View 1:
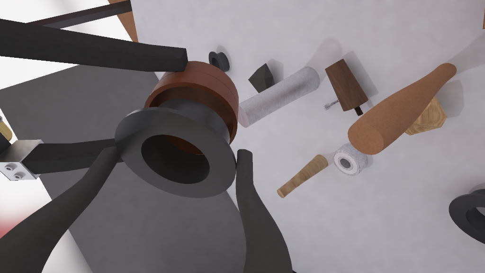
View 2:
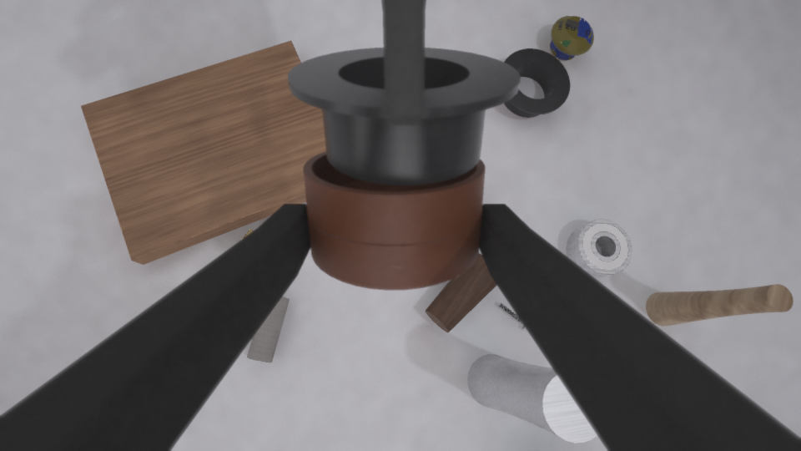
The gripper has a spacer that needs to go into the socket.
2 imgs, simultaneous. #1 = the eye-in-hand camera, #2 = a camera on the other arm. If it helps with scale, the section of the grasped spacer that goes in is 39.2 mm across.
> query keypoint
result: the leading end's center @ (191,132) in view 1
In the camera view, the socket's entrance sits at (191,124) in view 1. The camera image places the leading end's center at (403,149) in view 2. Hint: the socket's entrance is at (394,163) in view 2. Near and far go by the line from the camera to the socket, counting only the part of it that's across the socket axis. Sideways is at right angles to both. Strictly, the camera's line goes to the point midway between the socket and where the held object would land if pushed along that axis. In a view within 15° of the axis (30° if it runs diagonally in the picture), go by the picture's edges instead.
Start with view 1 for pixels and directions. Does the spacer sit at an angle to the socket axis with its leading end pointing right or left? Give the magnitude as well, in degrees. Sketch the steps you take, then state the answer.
Leading end at (191,132)
10 mm back along its center line: (183,146)
If it were straight, that would be at (186,146)
The difference has a component of 3.1 px left
At about 2.23 px/mm, that's 3.1 / 2.23 = 1.4 mm
Its back end leans asin(1.4 / 10) = 8° that way, so its leading end points right
So: 8° right
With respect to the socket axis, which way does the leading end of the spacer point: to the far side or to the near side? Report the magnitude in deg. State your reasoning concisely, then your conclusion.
If it were straight, the spacer would be seen about 42° from end-on
It's seen about 46° from end-on
Its back end leans 46 - 42 = 4° to the far side, so its leading end points to the near side
So: 4° to the near side
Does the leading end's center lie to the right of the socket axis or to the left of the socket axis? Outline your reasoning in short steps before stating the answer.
Leading end at (191,132), socket at (191,124)
Gap along the axis ≈ 3.6 mm
Pushed straight in, it lands at (192,128)
Its miss has a component of 2.5 px right
Scale that way ≈ 2.04 px/mm
Offset = 2.5 / 2.04 = 1.2 mm
So: Right
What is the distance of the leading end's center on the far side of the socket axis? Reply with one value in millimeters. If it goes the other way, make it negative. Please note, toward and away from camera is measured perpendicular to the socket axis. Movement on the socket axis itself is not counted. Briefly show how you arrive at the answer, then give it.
View 1: leading end at (191,132), socket at (191,124)
View 2: leading end at (403,149), socket at (394,163)
Let g be the gap along the axis, d the offset away from view 1's camera, and s the offset to the right in view 1
s ≈ 1.2 mm
In view 1 it looks 3.9 mm out along the axis: 0.64 g + 0.77 d - 0.01 s = 3.9
In view 2 it looks 3.6 mm out along the axis: 0.96 g - 0.11 d + 0.26 s = 3.6
Solving: g = 3.7 mm, d = 2.0 mm
So: 2.0
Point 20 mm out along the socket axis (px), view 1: (182,152)
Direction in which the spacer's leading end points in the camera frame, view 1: [0.17, -0.64, 0.75]
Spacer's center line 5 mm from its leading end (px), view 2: (403,130)
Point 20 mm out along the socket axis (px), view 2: (393,82)
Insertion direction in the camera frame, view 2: [0.00, 0.91, 0.41]
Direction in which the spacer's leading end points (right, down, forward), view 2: [0.00, 0.84, 0.55]
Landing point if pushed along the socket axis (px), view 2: (403,163)
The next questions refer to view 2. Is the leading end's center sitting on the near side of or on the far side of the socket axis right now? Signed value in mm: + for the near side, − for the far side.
-0.4
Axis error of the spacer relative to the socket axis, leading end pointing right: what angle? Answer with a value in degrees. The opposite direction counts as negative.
0
